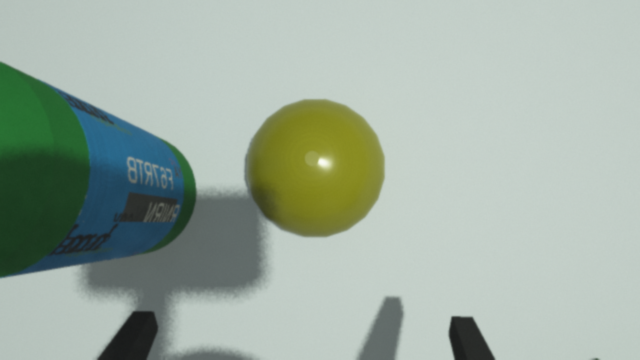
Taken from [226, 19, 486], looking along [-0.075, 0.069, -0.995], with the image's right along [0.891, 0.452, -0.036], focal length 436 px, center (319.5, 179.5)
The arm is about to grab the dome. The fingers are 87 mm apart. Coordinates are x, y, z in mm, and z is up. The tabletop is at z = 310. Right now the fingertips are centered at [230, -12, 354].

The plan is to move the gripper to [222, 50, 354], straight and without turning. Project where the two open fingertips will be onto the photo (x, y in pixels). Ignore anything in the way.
[229, 123] and [513, 124]

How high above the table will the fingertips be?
44 mm

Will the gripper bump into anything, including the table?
No

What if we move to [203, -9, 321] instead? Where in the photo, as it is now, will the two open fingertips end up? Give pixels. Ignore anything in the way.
[134, 259] and [364, 262]
